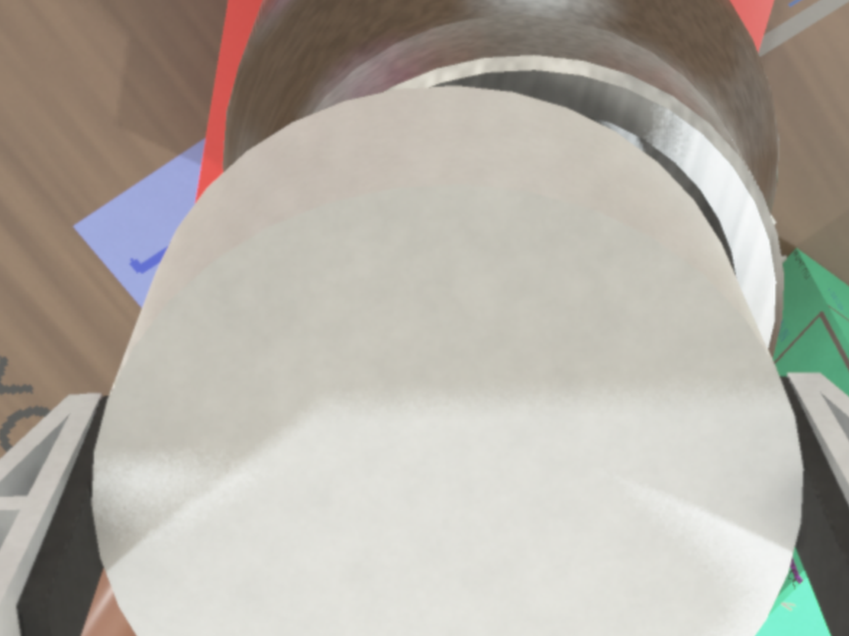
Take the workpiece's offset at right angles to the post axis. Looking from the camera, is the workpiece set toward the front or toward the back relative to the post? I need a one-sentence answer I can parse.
It is set toward the back.

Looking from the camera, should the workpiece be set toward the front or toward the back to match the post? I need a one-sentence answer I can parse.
It should be set toward the front.

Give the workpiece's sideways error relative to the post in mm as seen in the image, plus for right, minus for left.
-6.8 mm
